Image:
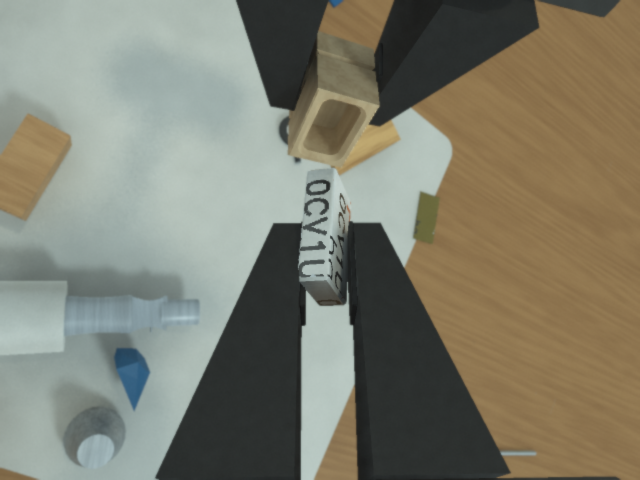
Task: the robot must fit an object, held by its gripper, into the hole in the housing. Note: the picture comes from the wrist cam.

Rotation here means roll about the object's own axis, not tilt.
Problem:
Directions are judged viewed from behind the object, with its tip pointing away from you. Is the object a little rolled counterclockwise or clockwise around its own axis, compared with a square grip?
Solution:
Counterclockwise
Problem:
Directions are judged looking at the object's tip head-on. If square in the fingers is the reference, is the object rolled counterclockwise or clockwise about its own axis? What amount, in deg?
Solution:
17 degrees clockwise
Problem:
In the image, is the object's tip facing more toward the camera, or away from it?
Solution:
Away
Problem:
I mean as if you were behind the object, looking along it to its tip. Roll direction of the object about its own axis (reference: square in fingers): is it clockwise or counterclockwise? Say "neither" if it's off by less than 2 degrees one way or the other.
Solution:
Counterclockwise
